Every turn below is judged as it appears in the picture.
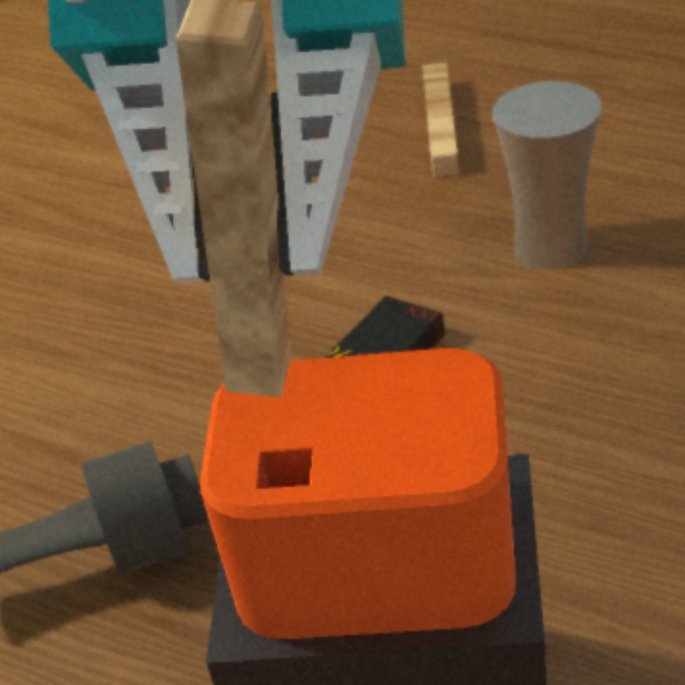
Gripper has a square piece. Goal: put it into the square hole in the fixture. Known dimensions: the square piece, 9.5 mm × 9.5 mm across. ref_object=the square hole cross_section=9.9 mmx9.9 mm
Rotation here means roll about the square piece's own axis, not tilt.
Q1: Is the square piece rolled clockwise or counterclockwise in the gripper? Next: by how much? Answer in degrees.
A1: Clockwise, 8°
